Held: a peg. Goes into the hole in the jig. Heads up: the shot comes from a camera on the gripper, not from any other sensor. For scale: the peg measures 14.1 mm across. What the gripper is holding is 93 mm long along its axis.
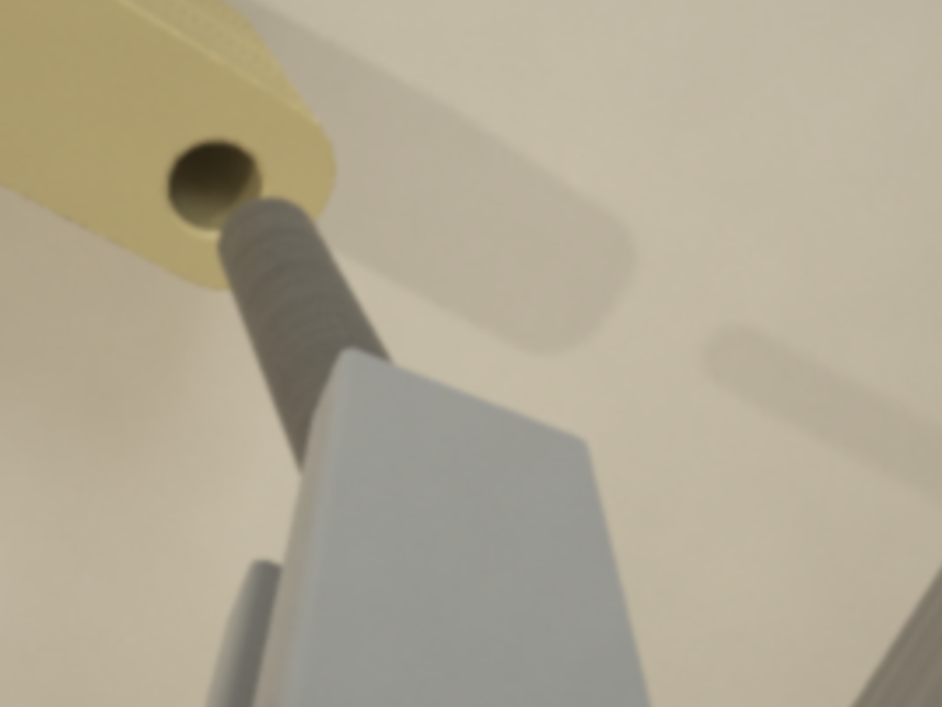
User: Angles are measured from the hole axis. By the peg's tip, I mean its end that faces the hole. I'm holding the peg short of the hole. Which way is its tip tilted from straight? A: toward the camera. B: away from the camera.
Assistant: B

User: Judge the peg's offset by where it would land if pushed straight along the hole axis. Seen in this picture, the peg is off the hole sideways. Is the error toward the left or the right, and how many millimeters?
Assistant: Toward the right, 4 mm

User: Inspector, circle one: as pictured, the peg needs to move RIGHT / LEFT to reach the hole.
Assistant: Left

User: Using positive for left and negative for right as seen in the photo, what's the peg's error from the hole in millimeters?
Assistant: -4 mm

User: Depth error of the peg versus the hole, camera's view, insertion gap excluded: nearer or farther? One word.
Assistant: nearer

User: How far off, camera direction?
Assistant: 2 mm too close to the camera.

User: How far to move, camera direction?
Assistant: 2 mm away from the camera.
